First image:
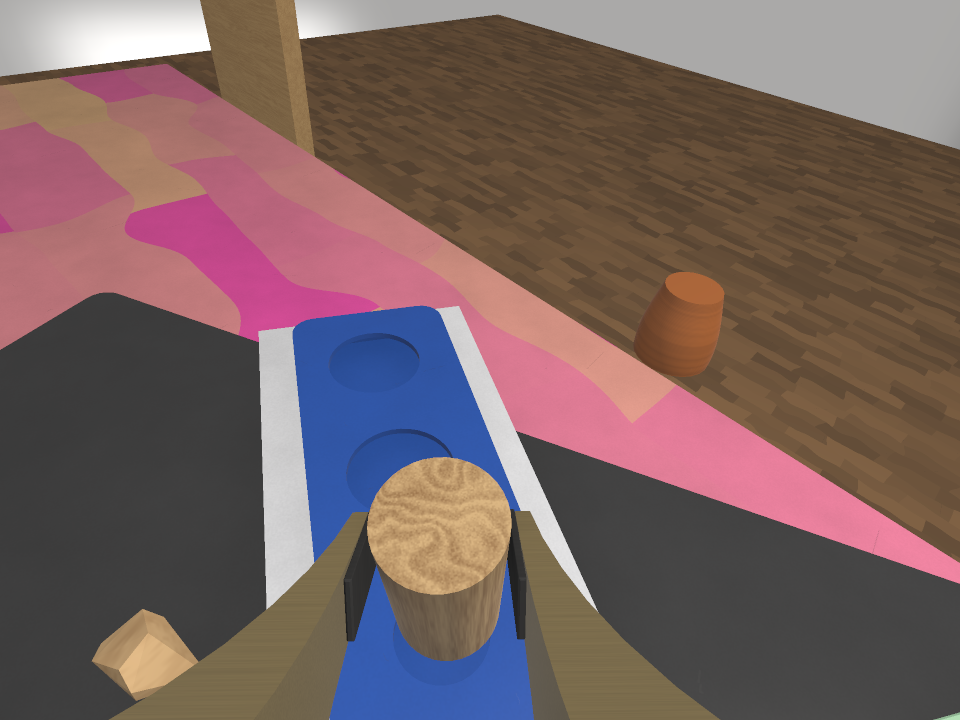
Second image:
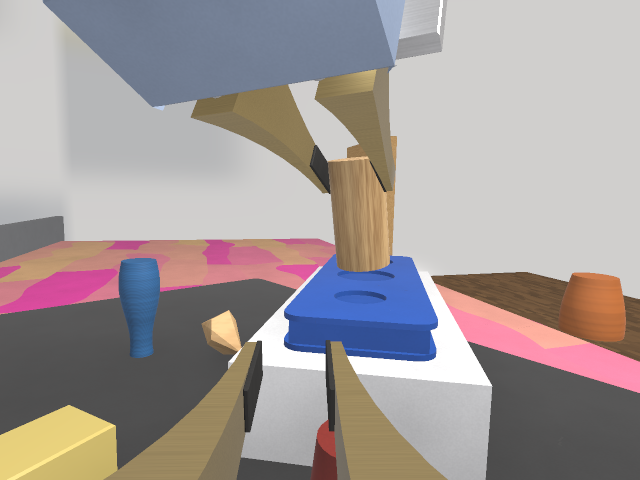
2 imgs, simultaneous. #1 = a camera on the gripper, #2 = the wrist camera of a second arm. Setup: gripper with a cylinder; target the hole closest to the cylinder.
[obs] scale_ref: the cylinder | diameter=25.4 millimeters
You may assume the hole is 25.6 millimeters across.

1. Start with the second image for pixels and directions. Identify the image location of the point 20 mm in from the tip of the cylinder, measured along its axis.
[360, 222]
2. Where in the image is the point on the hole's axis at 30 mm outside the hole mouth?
[362, 235]
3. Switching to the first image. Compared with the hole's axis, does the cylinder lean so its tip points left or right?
right
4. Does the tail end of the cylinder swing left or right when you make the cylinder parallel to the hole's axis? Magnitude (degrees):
3° right
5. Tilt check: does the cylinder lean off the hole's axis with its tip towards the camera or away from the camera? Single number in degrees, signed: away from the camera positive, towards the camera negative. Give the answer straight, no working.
+10
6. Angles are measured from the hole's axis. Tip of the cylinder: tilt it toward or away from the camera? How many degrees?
Toward, 10°
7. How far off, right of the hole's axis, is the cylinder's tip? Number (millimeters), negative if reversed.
+1.1
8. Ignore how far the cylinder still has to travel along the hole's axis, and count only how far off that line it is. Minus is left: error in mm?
1.1 mm
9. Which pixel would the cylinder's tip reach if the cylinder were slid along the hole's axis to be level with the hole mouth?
[446, 633]
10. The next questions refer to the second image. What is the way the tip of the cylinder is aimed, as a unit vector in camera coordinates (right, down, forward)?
[0.09, 0.97, 0.24]
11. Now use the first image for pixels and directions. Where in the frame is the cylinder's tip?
[447, 603]
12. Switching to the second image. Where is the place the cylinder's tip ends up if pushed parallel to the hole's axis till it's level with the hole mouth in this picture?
[362, 297]
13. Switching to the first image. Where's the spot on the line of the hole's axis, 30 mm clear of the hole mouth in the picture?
[444, 576]
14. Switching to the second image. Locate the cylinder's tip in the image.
[363, 263]
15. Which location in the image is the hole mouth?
[360, 296]
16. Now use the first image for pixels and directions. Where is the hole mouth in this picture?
[442, 633]
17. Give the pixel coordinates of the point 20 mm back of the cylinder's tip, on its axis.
[445, 576]
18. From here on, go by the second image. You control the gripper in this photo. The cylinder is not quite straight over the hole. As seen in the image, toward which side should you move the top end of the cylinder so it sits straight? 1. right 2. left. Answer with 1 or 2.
1
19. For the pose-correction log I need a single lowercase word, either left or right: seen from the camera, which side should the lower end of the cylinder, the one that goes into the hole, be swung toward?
left
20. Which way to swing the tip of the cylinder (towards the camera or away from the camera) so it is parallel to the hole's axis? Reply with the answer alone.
towards
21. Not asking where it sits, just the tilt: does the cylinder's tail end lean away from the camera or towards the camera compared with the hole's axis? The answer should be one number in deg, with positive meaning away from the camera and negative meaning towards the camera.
-8
